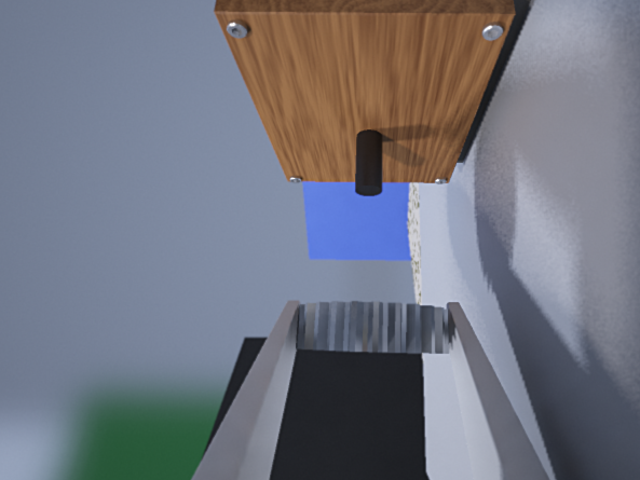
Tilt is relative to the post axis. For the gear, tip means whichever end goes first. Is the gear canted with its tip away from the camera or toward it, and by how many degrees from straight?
Tip toward the camera, 3.7°
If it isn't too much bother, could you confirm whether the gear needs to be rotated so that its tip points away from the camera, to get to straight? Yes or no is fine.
Yes
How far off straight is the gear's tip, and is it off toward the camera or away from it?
3.7°, toward the camera
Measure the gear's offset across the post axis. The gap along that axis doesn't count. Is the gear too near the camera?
No
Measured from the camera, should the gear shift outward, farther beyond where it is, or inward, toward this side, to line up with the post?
Inward
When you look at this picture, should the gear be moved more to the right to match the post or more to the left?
left
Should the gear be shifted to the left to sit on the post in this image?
Yes
